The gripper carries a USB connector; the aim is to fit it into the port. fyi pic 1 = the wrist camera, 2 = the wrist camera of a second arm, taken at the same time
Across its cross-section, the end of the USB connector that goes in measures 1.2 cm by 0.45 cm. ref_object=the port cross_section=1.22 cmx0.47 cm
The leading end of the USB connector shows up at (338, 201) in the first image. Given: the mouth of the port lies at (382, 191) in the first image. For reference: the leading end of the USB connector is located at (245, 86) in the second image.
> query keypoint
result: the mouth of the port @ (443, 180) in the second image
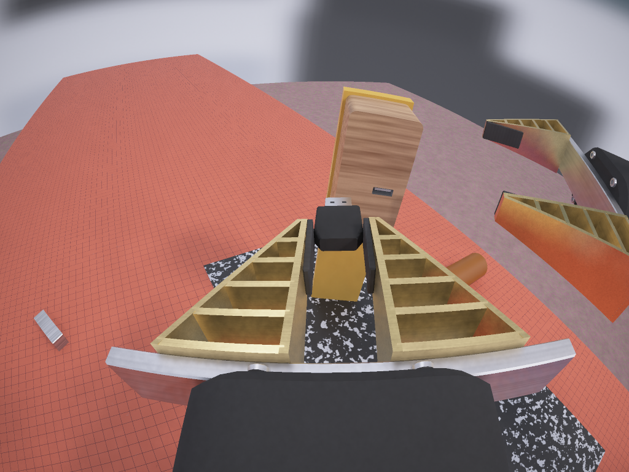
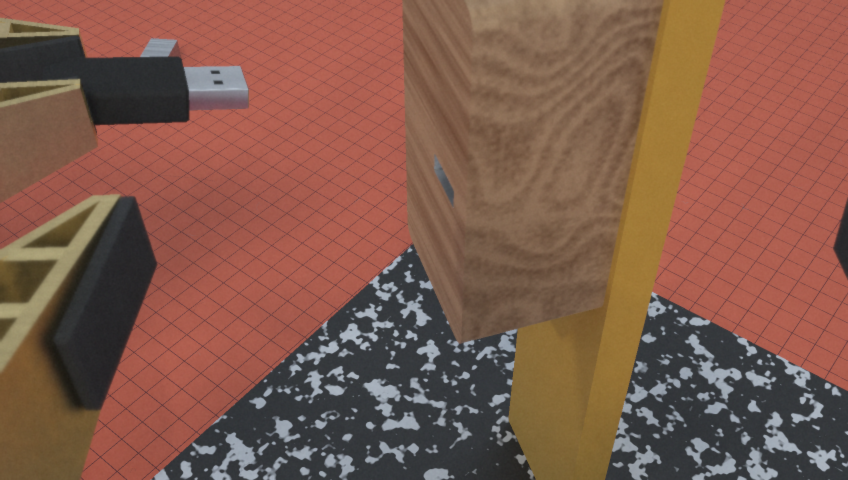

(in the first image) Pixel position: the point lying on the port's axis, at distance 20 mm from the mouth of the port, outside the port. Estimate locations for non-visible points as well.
(387, 211)

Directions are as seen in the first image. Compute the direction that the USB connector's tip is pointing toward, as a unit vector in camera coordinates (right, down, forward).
[0.05, -0.50, 0.87]

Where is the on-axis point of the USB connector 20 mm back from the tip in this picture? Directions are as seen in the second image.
(144, 89)

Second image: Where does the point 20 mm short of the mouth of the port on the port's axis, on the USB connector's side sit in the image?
(347, 200)

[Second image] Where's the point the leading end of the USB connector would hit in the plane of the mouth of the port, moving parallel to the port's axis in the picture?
(401, 58)

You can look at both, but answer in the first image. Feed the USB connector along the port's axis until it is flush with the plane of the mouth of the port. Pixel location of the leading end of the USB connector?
(337, 168)

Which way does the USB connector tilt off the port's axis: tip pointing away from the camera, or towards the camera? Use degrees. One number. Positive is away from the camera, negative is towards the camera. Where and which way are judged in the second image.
4

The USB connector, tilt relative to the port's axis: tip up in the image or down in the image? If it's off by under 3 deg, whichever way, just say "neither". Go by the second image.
down

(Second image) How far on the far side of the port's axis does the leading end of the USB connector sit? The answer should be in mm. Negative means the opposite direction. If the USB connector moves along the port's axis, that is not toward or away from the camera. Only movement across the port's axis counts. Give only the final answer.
15.5

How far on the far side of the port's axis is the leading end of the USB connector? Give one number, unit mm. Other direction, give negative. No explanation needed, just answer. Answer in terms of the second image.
15.5

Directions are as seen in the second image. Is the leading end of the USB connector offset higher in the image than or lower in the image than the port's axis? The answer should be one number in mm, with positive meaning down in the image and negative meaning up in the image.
-26.4

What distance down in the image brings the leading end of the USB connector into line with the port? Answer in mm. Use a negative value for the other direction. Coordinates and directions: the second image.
26.4

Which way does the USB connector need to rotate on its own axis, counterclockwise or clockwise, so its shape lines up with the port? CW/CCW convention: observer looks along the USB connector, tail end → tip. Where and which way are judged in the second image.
clockwise

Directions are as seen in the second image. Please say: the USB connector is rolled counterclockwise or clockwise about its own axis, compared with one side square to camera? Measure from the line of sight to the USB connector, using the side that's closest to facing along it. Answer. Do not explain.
clockwise

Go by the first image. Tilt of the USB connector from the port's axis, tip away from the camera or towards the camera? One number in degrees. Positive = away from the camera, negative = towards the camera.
10

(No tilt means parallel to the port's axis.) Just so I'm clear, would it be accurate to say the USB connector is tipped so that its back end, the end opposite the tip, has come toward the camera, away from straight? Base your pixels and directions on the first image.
Yes
